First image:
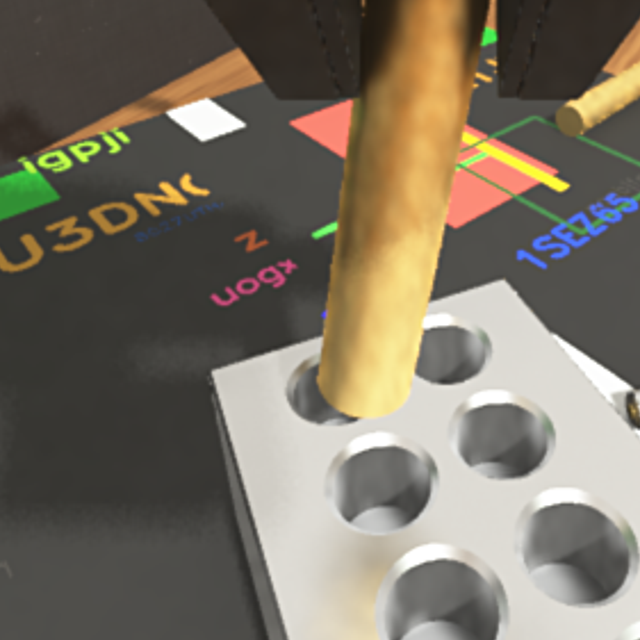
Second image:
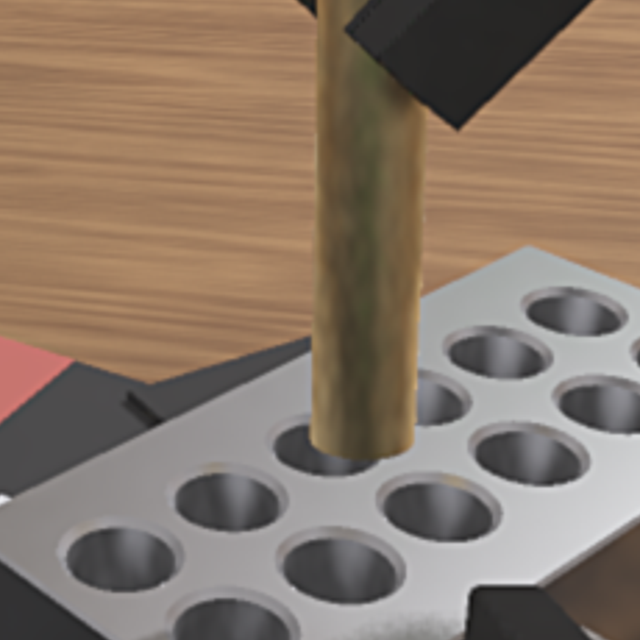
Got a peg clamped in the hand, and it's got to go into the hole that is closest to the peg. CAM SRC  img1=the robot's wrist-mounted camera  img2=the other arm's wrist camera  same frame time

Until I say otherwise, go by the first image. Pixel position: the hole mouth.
(381, 481)
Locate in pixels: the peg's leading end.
(364, 380)
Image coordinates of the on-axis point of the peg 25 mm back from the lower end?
(384, 263)
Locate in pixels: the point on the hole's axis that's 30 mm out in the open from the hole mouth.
(376, 363)
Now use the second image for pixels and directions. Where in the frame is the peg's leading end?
(362, 439)
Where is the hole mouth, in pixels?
(340, 564)
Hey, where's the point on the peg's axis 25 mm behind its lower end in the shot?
(366, 288)
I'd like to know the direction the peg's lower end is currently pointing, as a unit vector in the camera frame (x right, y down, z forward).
[0.08, 0.92, 0.39]
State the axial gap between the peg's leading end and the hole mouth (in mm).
26.1
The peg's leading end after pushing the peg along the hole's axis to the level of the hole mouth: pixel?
(345, 571)
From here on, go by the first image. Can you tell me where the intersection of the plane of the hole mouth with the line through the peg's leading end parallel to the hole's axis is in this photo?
(370, 481)
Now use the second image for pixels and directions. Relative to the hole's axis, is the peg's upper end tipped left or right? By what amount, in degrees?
5° left
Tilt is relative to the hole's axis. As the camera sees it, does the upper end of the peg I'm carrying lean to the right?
No
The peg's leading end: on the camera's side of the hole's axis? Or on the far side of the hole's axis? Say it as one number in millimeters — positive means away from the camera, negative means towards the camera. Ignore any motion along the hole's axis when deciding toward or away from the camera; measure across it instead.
-1.8
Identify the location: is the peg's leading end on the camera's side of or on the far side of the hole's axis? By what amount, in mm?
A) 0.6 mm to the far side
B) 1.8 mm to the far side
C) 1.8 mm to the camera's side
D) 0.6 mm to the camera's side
C
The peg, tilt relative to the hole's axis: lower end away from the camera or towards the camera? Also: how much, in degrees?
8° towards
